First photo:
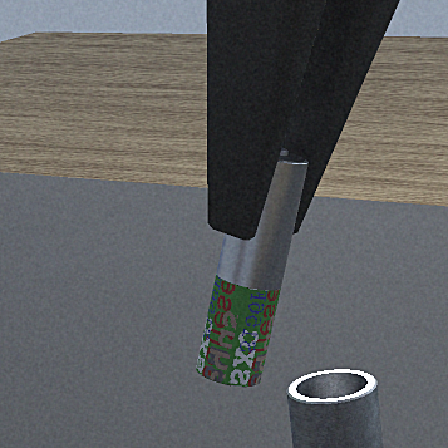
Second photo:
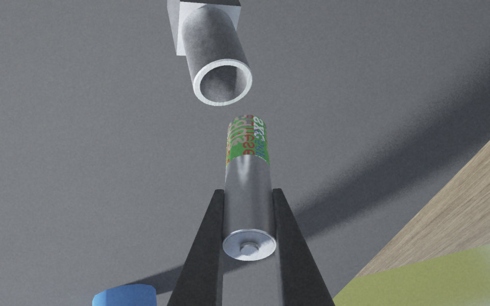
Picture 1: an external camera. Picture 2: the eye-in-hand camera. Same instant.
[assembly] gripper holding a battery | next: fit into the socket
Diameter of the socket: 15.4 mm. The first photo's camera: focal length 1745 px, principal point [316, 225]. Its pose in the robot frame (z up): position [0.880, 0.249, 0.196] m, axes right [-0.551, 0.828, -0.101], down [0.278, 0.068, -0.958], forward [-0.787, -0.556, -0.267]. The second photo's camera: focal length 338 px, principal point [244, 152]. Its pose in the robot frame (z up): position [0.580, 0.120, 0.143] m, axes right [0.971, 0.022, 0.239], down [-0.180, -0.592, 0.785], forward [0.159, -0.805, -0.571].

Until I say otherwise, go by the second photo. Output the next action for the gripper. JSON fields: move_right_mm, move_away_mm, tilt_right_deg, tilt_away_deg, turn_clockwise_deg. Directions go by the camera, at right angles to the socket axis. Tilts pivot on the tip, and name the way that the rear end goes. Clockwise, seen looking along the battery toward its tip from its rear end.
{"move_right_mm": -3.0, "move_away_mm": -22.9, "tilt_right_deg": 10, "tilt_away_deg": 15, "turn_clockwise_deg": 0}

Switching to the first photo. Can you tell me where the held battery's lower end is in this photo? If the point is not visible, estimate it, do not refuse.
[227, 376]

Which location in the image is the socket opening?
[331, 385]

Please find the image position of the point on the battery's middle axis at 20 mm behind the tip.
[246, 288]

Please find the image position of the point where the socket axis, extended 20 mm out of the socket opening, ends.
[322, 296]

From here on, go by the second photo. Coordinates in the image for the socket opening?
[223, 84]

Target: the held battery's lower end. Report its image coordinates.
[247, 129]

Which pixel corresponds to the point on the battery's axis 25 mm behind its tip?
[248, 178]

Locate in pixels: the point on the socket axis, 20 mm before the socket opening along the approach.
[238, 131]

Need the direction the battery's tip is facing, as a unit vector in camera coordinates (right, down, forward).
[-0.01, -0.66, 0.75]

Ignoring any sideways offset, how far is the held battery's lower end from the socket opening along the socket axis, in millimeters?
2.2 mm

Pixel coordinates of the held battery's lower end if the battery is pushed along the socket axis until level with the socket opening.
[245, 125]

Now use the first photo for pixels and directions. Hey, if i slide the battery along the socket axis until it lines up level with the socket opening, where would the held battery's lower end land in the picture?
[229, 385]
